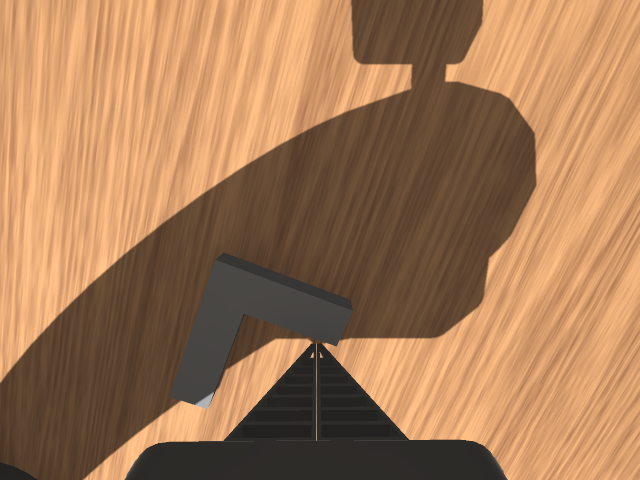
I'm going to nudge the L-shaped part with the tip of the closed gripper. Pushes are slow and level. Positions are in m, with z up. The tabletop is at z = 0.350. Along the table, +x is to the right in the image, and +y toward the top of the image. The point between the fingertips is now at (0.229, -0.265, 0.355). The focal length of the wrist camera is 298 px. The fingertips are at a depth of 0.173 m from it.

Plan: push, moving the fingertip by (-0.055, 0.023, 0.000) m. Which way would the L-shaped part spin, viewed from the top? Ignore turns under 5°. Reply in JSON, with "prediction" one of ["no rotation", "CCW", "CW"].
{"prediction": "no rotation"}

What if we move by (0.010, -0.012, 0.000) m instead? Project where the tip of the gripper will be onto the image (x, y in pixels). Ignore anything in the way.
(333, 364)

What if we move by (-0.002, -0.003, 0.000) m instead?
(312, 352)
